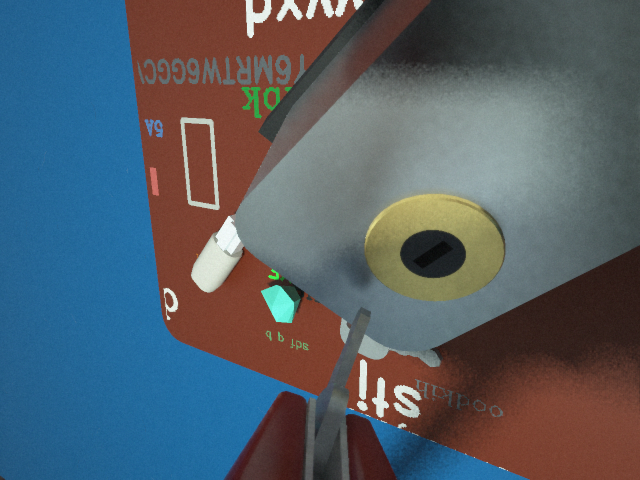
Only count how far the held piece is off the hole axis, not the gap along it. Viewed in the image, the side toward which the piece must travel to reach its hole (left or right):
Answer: Right
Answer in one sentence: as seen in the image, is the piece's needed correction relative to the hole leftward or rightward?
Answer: Its needed correction is rightward.
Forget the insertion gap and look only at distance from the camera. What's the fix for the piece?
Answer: Move it toward the camera.
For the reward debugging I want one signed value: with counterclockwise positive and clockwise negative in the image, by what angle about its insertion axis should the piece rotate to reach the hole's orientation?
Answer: -21.2°
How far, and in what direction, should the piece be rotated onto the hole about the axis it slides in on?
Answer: 21.2 degrees clockwise
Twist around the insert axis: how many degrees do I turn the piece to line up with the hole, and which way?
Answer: 21.2°, clockwise
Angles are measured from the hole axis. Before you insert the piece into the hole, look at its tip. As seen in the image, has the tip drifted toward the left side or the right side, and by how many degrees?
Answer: The right side, 12.4 degrees
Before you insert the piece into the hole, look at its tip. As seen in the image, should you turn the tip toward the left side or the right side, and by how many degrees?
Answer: The left side, 12.4 degrees
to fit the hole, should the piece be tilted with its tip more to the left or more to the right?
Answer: left
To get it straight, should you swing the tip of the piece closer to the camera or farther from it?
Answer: farther
